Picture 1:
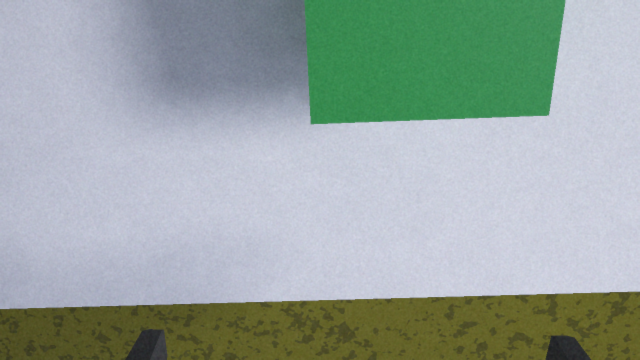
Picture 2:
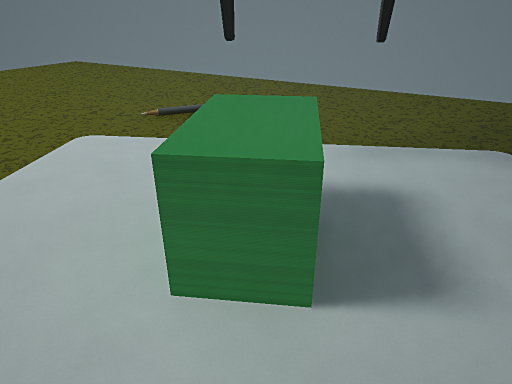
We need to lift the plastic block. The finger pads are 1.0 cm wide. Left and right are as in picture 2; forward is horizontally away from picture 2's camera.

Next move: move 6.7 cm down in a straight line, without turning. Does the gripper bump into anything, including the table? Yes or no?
No
